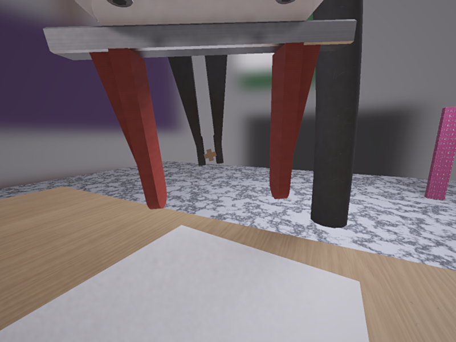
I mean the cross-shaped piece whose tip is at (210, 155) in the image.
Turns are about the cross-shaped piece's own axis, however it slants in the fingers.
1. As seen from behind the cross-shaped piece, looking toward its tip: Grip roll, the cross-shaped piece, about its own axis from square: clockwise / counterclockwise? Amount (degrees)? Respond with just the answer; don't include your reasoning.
clockwise, 8 degrees
